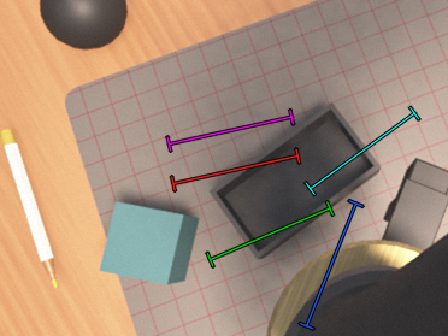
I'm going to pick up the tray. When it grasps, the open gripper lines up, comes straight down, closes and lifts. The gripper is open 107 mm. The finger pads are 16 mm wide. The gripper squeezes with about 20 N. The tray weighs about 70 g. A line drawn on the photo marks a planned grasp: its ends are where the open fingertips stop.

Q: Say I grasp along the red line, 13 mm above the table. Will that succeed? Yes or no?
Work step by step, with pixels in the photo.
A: Open fingertips: (173, 183) and (297, 155)
Way in: clear.
The fingers overlap it by 27 mm from their tips.
Width at the pads: 34 mm
Once gripped, the pads press on it head-on.
Weight: about 70 g
Center of mass: (297, 182), 35 mm horizontally from the middle of where it's gripped
The pads can hold that.
Answer: Yes
